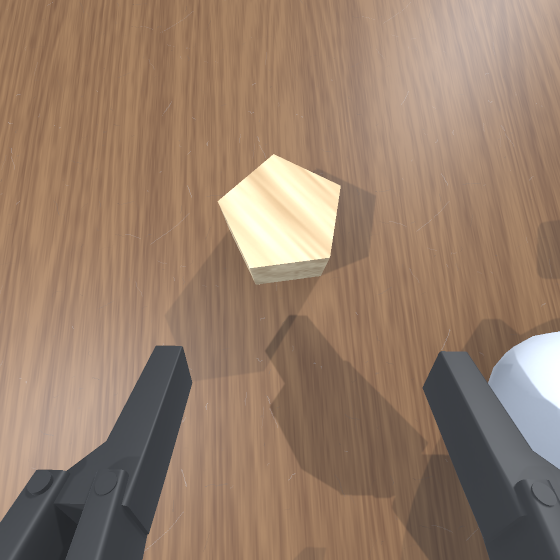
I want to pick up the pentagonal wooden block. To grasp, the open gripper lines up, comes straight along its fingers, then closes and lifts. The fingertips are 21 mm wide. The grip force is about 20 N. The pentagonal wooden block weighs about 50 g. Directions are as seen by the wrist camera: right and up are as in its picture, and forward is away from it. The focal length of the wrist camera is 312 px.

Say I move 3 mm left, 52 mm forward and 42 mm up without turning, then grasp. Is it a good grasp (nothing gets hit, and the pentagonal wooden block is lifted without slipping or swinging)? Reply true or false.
true

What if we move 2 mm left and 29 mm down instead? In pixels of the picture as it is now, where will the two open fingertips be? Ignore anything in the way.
(181, 447) and (423, 453)
